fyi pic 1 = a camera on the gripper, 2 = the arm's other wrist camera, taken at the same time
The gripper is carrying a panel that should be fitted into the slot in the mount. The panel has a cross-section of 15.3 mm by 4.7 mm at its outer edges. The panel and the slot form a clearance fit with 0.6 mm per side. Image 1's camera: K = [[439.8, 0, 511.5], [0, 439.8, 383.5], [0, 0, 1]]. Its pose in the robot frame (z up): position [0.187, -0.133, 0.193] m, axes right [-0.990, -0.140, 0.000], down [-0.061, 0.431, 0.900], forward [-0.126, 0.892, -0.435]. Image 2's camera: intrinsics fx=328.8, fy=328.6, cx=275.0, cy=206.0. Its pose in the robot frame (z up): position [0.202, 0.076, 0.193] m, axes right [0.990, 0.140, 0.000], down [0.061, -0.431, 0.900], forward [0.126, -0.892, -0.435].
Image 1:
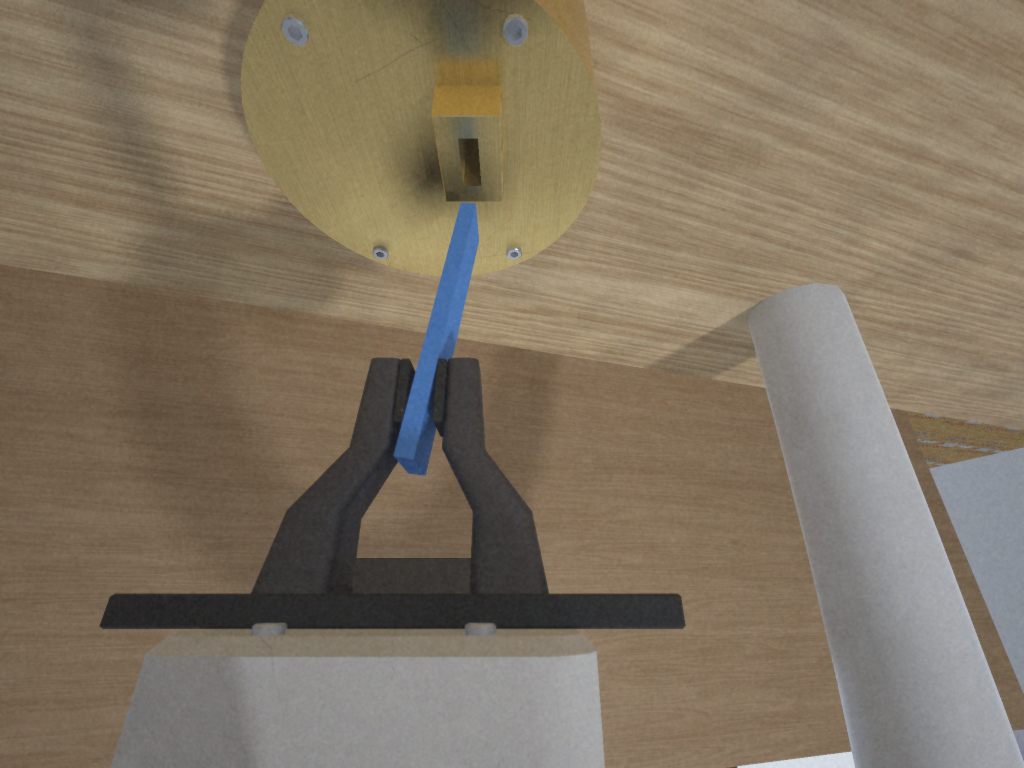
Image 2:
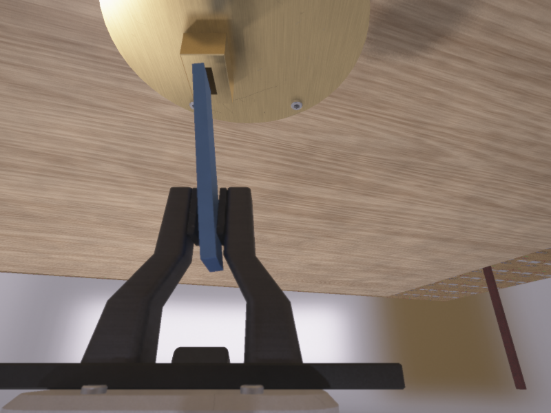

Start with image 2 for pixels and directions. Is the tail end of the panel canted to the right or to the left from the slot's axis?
Right
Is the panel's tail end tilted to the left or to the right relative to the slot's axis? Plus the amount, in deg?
8° right
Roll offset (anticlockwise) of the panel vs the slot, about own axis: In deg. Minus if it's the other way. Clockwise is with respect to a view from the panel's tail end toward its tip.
0
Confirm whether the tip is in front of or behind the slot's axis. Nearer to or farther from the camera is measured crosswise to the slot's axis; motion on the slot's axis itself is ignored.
In front
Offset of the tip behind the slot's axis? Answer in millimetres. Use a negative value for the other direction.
-12
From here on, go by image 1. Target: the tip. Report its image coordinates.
(470, 221)
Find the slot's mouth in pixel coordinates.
(470, 163)
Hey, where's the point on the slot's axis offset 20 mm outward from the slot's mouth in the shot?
(467, 211)
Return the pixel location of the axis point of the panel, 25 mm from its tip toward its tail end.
(455, 283)
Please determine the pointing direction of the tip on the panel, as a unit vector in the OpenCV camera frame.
[0.14, -0.89, 0.43]
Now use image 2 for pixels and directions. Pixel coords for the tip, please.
(201, 77)
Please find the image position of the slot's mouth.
(208, 81)
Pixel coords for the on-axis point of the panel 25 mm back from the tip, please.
(204, 124)
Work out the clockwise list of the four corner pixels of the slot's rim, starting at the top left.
(198, 67), (211, 67), (217, 94), (205, 94)
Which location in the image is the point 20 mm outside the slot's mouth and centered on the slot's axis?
(204, 114)
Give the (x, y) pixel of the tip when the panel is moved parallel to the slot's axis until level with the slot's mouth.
(204, 59)
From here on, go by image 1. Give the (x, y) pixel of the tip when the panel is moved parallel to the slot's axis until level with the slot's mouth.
(471, 196)
